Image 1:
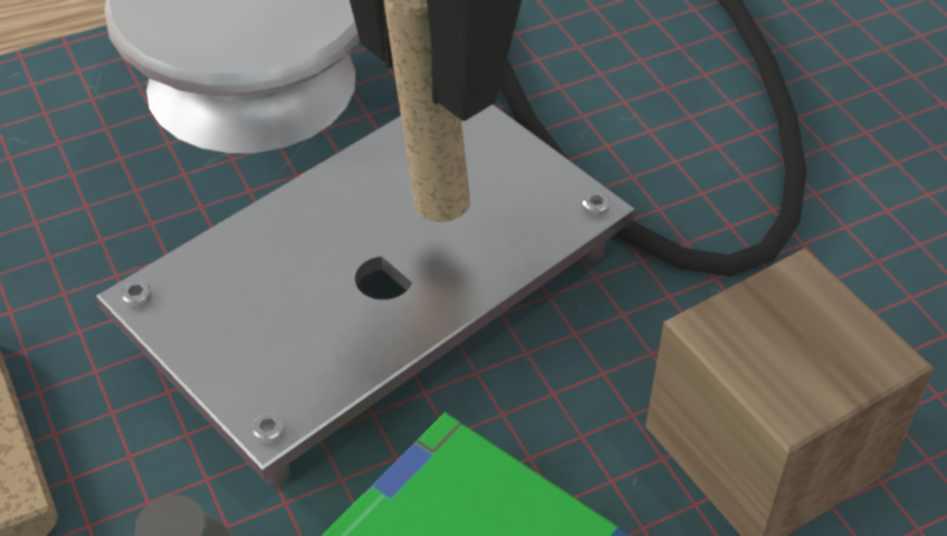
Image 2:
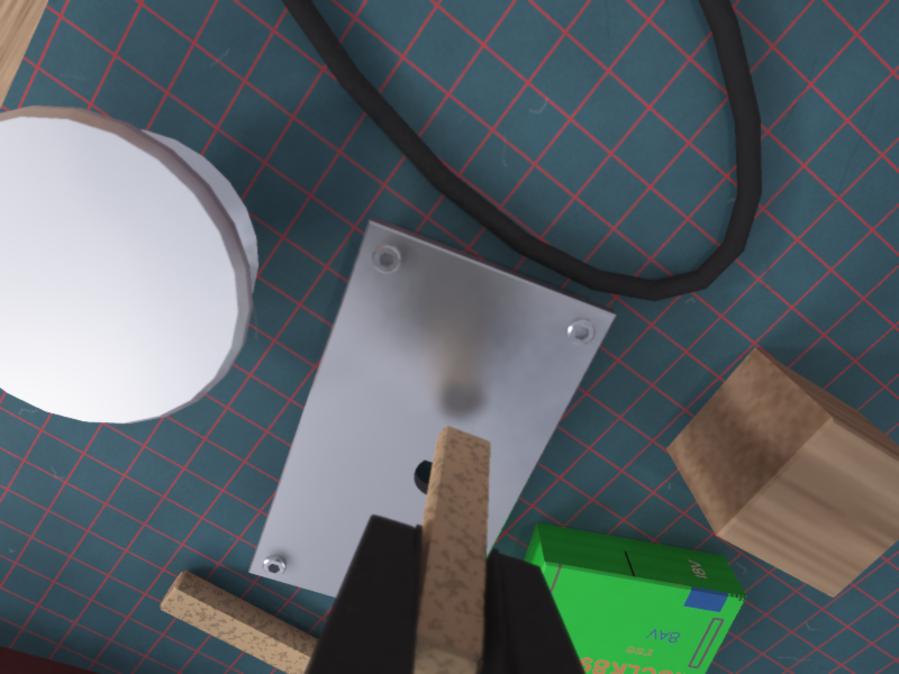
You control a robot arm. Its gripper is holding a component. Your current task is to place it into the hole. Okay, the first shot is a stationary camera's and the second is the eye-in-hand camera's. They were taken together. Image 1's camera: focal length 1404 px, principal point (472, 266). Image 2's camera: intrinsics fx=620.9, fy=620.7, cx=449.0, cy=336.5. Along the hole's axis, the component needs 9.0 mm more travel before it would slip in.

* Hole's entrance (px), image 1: (383, 277)
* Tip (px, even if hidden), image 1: (443, 204)
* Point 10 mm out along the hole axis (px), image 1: (381, 242)
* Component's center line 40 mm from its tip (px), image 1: (421, 37)
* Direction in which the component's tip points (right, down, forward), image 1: [0.08, 0.67, 0.74]
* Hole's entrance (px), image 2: (438, 477)
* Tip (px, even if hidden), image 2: (463, 443)
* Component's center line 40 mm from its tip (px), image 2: (446, 603)
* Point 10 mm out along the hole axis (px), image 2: (437, 506)
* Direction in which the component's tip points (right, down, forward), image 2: [0.08, -0.41, 0.91]
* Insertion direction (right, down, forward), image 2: [0.00, -0.39, 0.92]
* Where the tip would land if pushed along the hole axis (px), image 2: (462, 420)
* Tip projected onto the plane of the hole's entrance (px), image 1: (443, 236)

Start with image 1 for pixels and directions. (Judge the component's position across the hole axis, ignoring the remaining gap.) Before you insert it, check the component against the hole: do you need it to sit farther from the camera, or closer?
Closer

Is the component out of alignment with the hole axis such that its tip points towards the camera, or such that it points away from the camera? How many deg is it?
Towards, 1°

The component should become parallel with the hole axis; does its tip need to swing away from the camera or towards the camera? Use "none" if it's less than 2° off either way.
none

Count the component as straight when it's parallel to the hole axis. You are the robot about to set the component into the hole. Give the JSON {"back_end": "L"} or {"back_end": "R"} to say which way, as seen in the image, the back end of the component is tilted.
{"back_end": "L"}
